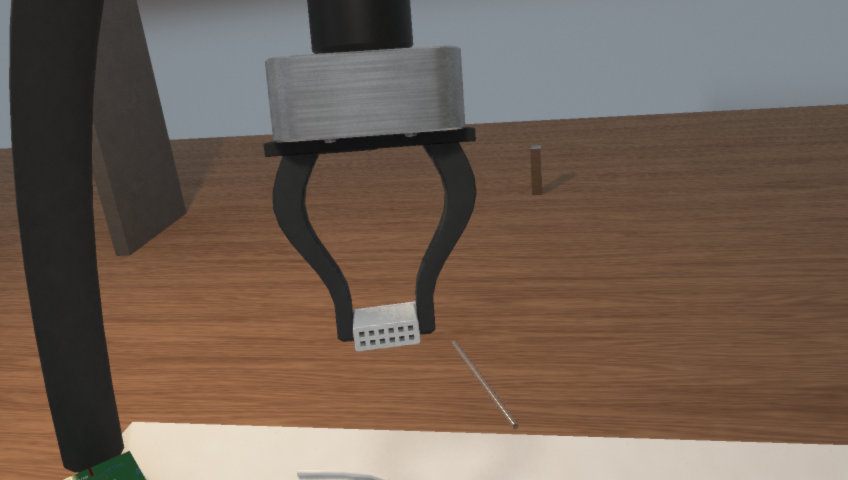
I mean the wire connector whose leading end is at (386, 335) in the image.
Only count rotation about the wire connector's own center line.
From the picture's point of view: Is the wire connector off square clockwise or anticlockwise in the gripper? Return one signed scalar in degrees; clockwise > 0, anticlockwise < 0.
-2
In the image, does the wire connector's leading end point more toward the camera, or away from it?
toward
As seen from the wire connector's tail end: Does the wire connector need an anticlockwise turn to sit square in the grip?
yes
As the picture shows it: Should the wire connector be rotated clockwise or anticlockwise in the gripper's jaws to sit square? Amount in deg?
clockwise, 2°
